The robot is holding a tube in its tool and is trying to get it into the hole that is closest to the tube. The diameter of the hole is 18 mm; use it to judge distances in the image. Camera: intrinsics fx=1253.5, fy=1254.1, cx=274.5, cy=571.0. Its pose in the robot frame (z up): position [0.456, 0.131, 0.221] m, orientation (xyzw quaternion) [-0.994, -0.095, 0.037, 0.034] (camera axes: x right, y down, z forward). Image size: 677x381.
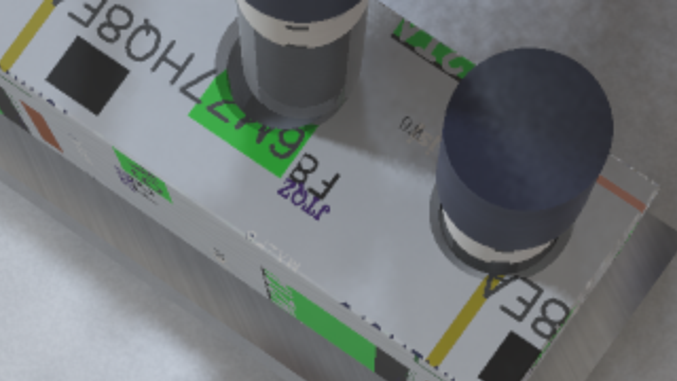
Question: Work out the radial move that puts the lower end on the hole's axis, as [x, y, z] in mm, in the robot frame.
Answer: [-2.8, 0.7, 0.0]

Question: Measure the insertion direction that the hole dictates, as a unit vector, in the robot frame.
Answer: [0.00, 0.00, -1.00]

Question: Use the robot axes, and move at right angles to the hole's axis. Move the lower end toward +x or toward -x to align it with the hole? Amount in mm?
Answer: 3 mm -x

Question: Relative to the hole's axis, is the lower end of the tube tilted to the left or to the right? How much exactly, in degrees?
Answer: 3° left

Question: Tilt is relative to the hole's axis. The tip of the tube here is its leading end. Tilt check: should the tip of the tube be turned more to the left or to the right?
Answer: right

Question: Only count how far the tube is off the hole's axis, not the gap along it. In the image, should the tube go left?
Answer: Yes

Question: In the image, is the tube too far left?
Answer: No

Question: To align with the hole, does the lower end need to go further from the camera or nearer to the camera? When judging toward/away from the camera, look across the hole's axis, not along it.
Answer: further

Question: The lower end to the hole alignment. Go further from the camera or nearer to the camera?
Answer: further
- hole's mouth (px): [285, 65]
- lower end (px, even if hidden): [301, 62]
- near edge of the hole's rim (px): [291, 123]
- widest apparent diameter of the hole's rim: 122 px
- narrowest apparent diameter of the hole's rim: 115 px
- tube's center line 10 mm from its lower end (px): [302, 31]
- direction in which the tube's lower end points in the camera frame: [0.02, 0.02, 1.00]
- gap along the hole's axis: 3 mm
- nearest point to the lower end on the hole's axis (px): [284, 55]
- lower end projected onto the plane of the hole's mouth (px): [302, 72]
